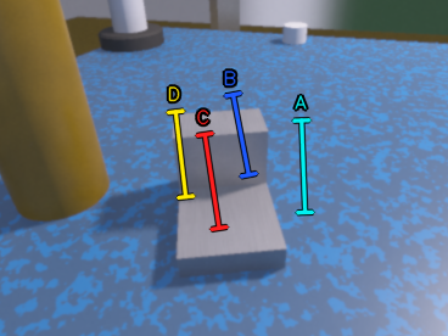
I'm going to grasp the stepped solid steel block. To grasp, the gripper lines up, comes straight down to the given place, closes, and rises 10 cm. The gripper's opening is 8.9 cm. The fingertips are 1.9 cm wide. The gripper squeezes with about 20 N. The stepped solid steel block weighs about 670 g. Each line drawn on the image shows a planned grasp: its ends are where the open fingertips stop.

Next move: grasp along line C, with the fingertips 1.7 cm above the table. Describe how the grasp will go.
It's held firmly, and lifts cleanly.
